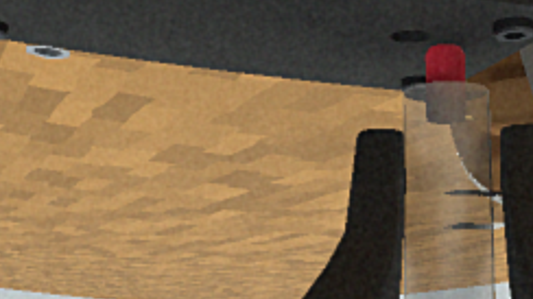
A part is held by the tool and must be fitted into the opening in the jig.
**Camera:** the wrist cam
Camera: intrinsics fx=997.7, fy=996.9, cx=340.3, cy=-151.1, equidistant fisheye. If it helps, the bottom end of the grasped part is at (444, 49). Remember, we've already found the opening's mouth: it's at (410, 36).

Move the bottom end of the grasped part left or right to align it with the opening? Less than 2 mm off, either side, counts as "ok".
Left
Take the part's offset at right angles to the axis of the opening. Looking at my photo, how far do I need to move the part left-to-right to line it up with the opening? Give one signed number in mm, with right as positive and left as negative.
-3.7 mm
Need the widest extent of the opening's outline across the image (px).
42 px
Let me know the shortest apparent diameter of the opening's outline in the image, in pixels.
13 px
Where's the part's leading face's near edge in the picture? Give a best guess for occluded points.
(444, 44)
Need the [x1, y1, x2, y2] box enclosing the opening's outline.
[389, 30, 431, 42]
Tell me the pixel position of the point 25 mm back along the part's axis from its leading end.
(449, 280)
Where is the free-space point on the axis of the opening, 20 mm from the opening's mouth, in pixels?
(412, 220)
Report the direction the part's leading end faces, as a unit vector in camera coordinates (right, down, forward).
[0.01, -0.88, 0.48]
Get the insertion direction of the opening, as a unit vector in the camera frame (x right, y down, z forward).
[0.01, -0.88, 0.48]
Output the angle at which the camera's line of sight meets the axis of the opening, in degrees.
72°
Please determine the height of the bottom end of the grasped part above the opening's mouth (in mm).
1.3 mm
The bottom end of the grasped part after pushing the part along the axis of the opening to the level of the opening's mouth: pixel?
(444, 38)
